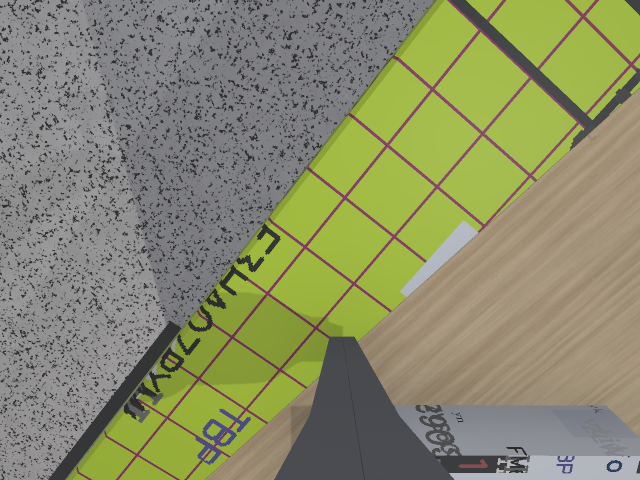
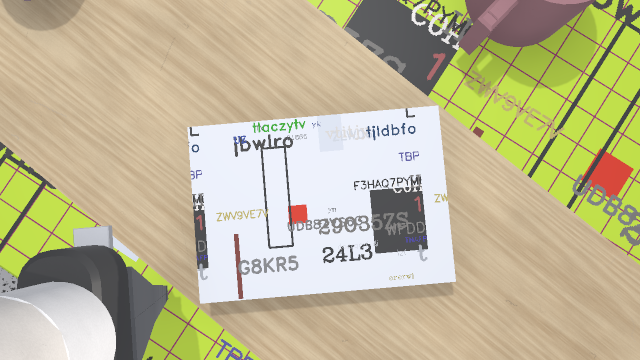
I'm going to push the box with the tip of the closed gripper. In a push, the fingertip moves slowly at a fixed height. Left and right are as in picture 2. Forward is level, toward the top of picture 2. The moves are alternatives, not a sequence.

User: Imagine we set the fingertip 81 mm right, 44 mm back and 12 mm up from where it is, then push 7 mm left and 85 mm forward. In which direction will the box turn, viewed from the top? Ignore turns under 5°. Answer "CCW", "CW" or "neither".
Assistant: CW

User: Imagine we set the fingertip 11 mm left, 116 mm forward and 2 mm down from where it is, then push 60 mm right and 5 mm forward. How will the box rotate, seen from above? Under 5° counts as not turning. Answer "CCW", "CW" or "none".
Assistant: CW

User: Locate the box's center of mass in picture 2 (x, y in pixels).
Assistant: (320, 204)
